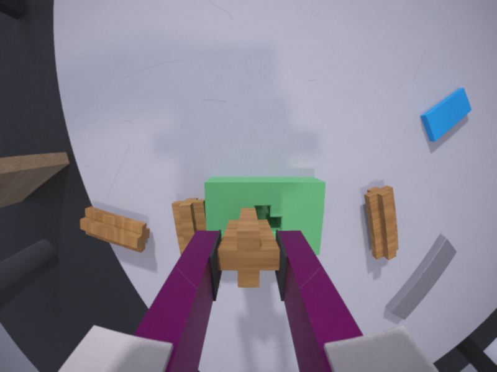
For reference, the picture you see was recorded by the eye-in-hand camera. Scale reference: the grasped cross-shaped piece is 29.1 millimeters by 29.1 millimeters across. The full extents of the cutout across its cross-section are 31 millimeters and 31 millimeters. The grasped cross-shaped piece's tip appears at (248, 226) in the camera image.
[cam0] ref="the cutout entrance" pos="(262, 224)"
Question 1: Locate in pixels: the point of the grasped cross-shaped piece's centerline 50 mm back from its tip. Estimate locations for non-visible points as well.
(248, 246)
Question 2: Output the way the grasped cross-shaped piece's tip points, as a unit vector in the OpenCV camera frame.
[0.00, -0.05, 1.00]
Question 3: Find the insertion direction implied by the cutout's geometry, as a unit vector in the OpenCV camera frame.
[0.00, -0.16, 0.99]
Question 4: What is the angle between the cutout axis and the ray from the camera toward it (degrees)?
19.6°
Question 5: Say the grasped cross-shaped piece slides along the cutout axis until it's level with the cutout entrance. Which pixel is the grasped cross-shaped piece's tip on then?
(248, 223)
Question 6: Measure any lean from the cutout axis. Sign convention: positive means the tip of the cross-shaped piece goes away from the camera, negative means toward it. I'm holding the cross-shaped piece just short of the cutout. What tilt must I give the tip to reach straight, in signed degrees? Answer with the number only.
-6.3
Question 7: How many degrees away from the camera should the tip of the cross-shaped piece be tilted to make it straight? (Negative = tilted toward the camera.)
-6.3°
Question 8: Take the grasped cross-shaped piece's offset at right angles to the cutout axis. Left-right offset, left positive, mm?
11.2 mm
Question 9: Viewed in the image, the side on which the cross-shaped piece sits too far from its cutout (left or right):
Left
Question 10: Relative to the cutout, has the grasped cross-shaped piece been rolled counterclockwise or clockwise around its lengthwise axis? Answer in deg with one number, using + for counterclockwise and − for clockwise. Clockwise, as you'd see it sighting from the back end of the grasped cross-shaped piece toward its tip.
0.0
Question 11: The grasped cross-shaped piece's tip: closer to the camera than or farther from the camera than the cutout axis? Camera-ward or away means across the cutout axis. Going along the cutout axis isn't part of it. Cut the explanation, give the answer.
Closer
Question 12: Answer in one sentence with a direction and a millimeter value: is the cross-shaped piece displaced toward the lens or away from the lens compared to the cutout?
It is displaced 1.9 mm toward the lens.
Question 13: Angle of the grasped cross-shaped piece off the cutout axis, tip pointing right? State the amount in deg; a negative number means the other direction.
-0.7
